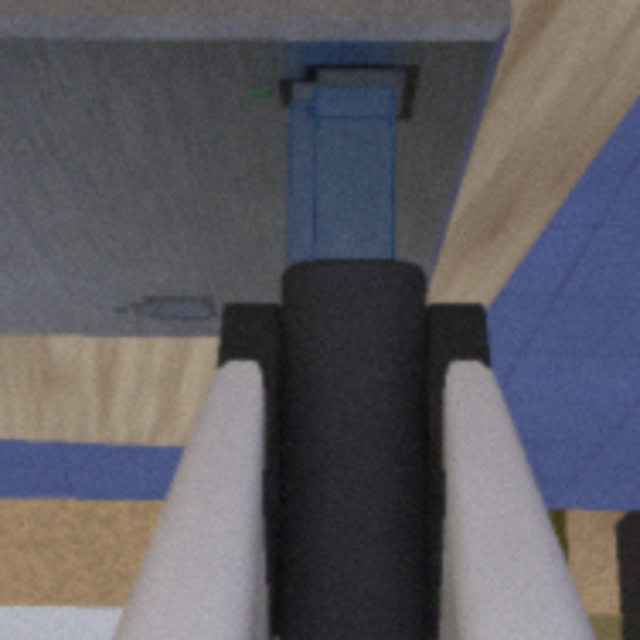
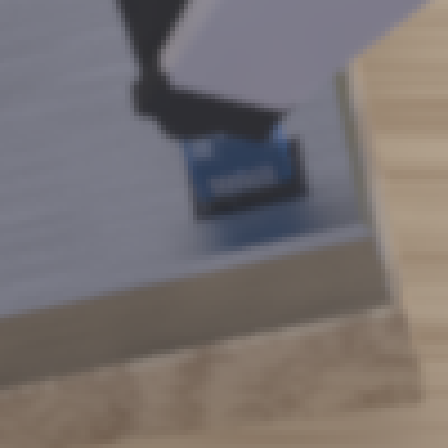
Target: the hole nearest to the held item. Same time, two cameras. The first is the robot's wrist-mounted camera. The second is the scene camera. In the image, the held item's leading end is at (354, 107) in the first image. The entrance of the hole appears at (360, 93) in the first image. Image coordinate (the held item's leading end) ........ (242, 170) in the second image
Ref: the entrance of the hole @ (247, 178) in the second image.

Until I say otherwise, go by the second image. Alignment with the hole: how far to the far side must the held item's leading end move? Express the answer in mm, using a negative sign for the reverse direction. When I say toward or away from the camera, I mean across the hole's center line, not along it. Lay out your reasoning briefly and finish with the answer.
The second image: tip at (242, 170), hole at (247, 178)
The first image: tip at (354, 107), hole at (360, 93)
Let g be the gap along the axis, d the offset away from the second image's camera, and s the offset to the right in the second image
s ≈ -0.3 mm
In the second image it looks 1.2 mm out along the axis: 0.6 g + 0.8 d = 1.2
In the first image it looks 1.2 mm out along the axis: 0.95 g + 0.03 d - 0.32 s = 1.2
Solving: g = 1.1 mm, d = 0.6 mm
Answer: -0.6
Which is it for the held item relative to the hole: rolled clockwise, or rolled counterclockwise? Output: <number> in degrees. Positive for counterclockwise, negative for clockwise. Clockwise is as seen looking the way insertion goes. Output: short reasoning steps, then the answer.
Across its tip, its midline runs from (195, 181) to (288, 159)
Matched to the hole, that would run from (195, 180) to (288, 160)
So it's rolled about 1° counterclockwise
Answer: 1
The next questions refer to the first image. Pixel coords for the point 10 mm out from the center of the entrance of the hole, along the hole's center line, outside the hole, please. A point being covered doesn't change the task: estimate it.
(360, 206)
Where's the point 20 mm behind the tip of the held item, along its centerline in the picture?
(354, 337)
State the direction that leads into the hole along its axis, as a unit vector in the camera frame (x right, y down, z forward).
[0.00, -0.97, 0.22]
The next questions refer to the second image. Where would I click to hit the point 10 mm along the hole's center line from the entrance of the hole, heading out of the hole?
(233, 130)
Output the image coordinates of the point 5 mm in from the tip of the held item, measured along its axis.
(234, 146)
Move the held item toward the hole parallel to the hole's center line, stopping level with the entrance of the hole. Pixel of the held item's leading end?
(243, 175)
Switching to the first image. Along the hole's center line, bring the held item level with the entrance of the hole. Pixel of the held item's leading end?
(354, 94)
